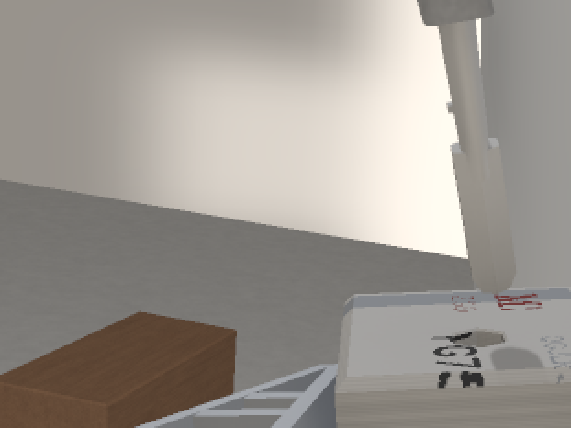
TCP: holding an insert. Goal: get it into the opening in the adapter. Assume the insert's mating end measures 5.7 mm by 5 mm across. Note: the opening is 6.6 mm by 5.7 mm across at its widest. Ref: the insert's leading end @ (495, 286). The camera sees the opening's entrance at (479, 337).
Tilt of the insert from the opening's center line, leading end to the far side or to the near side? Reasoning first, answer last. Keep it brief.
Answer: If it were straight, the insert would be seen about 74° from end-on
It's seen about 64° from end-on
Its back end leans 74 - 64 = 10° to the near side, so its leading end points to the far side
Final answer: far side

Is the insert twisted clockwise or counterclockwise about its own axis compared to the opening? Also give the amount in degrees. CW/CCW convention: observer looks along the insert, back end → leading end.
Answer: 0 deg

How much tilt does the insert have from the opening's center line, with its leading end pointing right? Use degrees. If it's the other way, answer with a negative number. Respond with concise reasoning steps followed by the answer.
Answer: Leading end at (495, 286)
20 mm back along its center line: (470, 115)
If it were straight, that would be at (493, 106)
The difference has a component of 23.8 px left
At about 9.49 px/mm, that's 23.8 / 9.49 = 2.5 mm
Its back end leans asin(2.5 / 20) = 7° that way, so its leading end points right
Final answer: 7

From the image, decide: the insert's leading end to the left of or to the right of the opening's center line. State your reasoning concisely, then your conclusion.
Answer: Leading end at (495, 286), opening at (479, 337)
Gap along the axis ≈ 6.0 mm
Pushed straight in, it lands at (495, 336)
Its miss has a component of 16.6 px right
Scale that way ≈ 8.69 px/mm
Offset = 16.6 / 8.69 = 1.9 mm
Final answer: right
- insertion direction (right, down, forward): [0.01, 0.95, 0.32]
